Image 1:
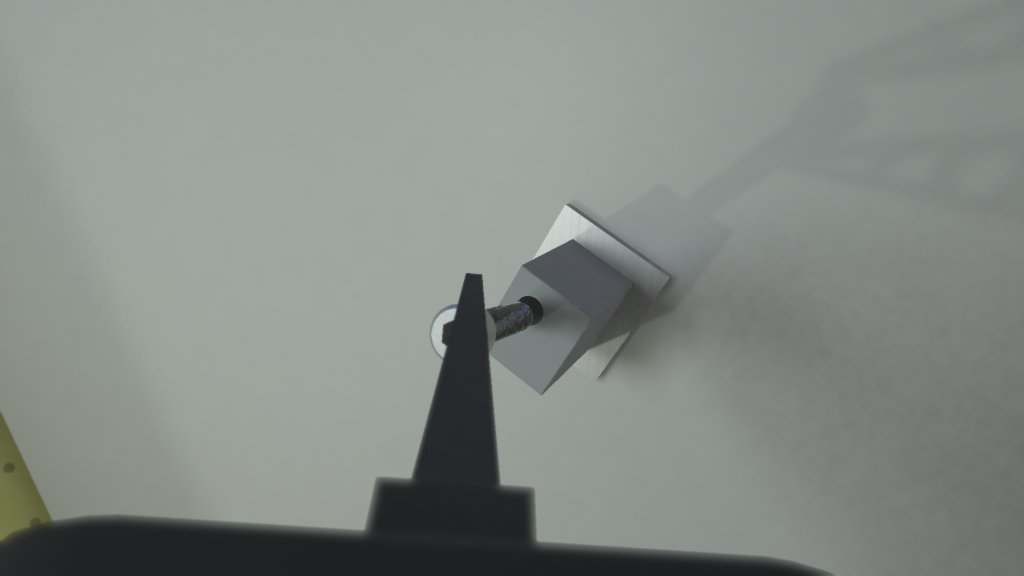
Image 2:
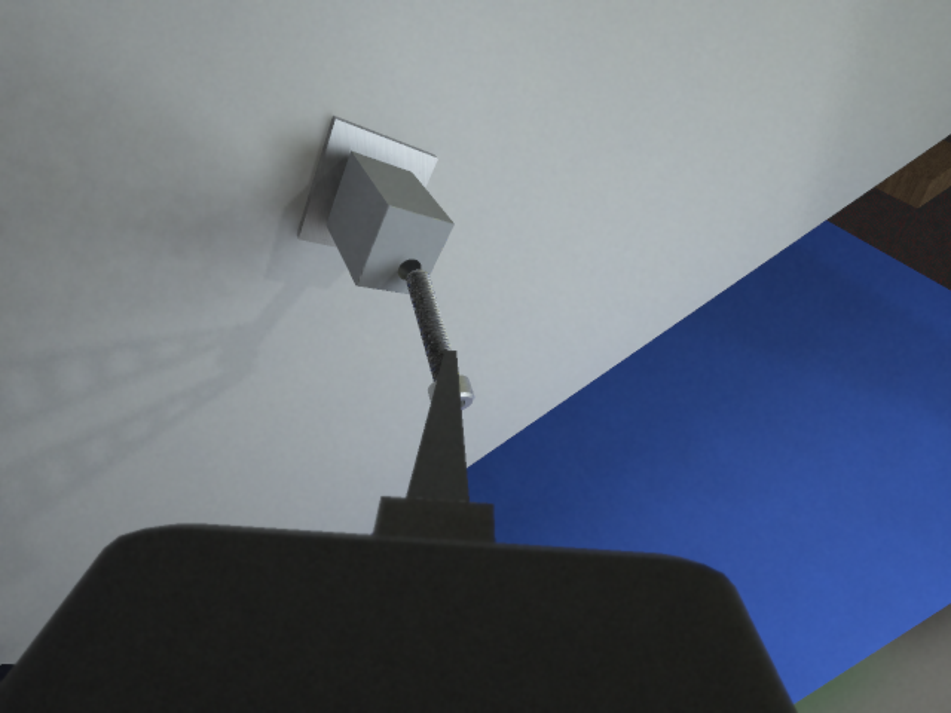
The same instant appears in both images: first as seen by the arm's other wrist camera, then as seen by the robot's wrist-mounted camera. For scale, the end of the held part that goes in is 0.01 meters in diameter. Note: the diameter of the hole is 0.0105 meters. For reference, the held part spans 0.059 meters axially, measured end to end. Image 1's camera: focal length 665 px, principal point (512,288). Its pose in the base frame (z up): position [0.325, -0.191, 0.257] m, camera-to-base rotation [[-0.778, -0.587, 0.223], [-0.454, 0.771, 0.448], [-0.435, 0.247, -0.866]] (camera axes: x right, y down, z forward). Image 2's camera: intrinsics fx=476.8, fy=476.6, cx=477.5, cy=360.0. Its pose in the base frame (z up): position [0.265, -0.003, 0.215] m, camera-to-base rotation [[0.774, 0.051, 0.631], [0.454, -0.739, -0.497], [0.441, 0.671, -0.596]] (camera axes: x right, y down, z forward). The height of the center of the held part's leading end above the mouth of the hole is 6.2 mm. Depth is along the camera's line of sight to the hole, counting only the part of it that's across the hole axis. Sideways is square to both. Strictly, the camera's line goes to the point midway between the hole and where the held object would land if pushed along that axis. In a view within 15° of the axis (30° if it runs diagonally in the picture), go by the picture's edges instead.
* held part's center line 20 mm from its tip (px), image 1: (501,321)
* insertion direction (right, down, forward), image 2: [-0.44, -0.67, 0.60]
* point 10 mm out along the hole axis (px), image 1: (516,319)
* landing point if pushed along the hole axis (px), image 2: (411,268)
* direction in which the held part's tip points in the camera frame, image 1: [0.27, -0.04, 0.96]
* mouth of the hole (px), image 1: (529,310)
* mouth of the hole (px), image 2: (409,269)
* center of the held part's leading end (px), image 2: (417,277)
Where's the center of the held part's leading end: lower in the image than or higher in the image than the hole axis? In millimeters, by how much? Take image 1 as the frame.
0.3 mm lower
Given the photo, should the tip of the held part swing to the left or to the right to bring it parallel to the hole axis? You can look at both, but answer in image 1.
right
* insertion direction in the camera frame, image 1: [0.43, -0.25, 0.87]
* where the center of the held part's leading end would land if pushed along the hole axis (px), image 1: (526,311)
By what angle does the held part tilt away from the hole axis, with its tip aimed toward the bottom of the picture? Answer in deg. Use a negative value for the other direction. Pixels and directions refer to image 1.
+13
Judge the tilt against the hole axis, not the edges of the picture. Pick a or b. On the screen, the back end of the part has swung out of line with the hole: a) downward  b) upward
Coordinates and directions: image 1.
b
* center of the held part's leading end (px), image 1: (518,316)
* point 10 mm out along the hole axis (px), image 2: (418,283)
